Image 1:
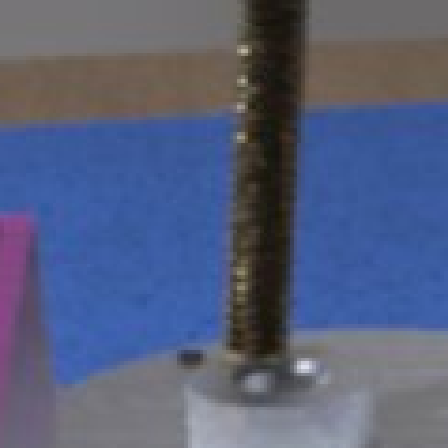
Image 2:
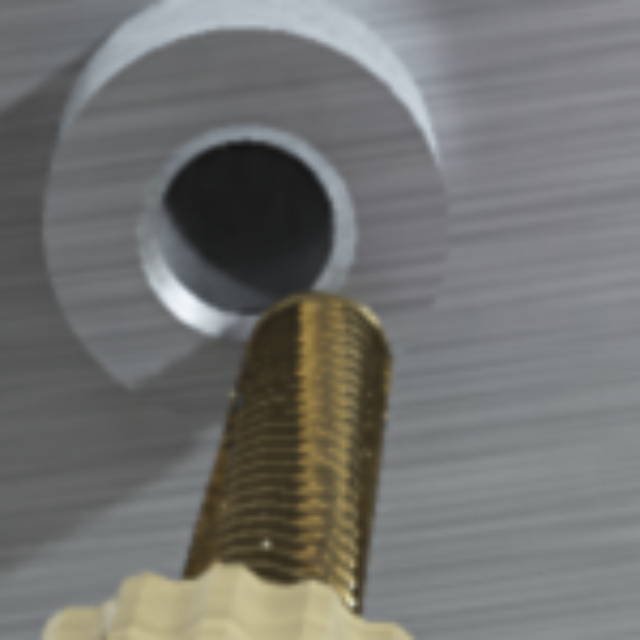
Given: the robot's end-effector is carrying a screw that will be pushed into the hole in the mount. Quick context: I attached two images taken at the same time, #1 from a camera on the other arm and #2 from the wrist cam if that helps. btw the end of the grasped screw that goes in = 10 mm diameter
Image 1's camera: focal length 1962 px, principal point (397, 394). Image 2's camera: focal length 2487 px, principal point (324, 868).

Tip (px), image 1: (255, 353)
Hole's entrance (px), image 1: (281, 375)
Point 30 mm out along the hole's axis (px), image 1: (271, 161)
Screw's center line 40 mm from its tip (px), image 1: (270, 72)
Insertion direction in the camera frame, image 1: [0.02, 0.94, 0.33]
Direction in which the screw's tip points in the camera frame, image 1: [-0.08, 0.94, 0.34]
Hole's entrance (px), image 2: (246, 235)
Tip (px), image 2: (319, 360)
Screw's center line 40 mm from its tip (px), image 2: (263, 633)
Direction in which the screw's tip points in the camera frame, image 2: [0.07, -0.53, 0.85]
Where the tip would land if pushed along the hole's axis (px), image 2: (319, 356)
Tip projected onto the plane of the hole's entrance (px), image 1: (255, 357)
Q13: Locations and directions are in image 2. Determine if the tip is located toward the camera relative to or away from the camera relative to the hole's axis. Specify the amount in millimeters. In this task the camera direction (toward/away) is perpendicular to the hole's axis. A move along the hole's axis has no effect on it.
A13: Away, 8 mm
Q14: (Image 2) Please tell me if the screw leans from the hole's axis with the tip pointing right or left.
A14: Right
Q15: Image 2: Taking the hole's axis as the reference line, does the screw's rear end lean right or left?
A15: Left
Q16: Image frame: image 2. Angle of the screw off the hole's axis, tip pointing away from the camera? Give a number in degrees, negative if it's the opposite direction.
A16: 0
